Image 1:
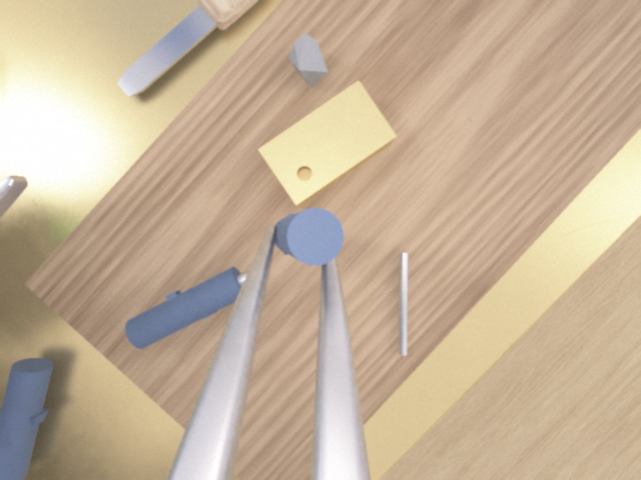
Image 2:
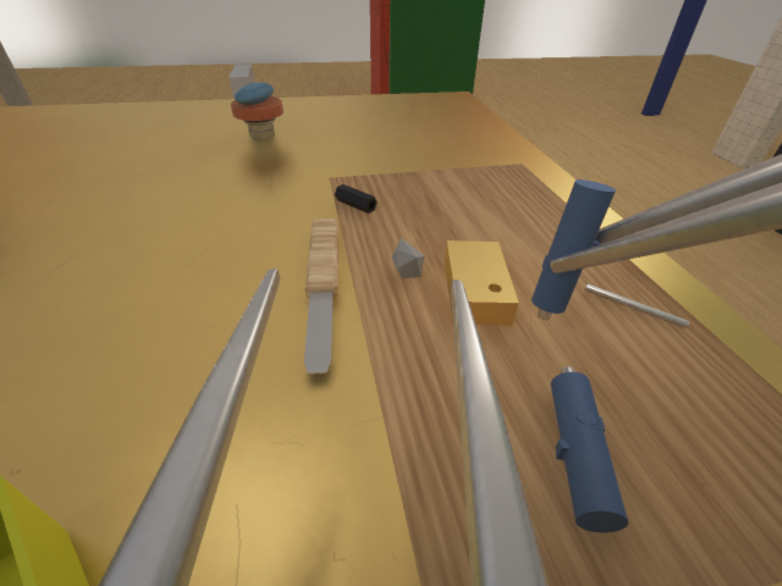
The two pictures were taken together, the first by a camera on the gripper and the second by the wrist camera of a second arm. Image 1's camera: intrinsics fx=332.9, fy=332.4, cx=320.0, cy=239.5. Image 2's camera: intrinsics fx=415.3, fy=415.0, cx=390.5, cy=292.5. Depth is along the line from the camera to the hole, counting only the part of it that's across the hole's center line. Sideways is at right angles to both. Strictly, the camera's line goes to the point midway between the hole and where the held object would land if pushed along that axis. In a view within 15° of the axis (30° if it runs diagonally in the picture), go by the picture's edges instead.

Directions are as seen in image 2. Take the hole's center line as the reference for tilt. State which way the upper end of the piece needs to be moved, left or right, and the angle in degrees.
Left, 3 degrees

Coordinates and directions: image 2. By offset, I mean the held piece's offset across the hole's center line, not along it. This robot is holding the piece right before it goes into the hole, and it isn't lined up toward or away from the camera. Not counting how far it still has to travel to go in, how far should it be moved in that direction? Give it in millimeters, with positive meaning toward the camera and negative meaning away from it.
-15.4 mm

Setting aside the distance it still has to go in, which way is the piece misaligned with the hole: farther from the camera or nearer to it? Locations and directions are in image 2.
Nearer

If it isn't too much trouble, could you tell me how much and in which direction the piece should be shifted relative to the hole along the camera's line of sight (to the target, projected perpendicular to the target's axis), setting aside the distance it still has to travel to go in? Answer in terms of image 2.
15.4 mm away from the camera

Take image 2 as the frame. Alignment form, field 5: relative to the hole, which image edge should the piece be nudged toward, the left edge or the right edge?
Left edge

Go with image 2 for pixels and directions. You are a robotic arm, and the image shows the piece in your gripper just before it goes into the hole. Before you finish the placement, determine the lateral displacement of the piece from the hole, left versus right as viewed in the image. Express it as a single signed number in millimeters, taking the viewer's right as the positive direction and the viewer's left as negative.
+29.7 mm

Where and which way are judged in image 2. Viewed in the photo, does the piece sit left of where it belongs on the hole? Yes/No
No

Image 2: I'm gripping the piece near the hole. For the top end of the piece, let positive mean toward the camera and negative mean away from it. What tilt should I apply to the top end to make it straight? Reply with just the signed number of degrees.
12

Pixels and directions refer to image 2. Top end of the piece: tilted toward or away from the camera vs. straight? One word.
away
